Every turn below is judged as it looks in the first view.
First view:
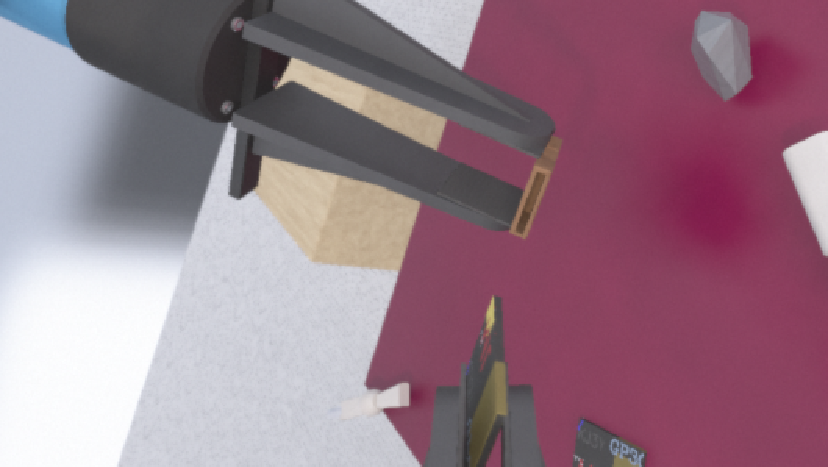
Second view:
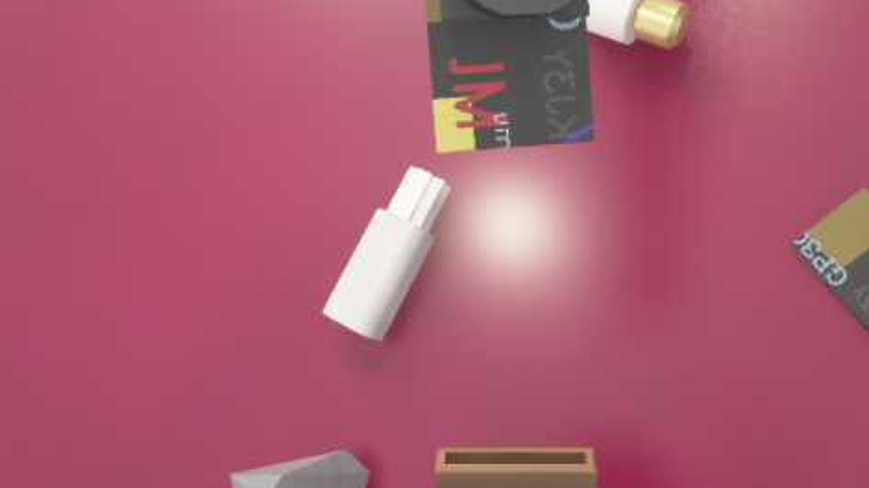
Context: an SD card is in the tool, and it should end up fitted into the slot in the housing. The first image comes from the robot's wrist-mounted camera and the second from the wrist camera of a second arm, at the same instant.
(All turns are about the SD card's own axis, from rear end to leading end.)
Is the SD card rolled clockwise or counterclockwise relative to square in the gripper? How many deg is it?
16 degrees clockwise

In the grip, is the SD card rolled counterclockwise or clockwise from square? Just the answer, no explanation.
Clockwise
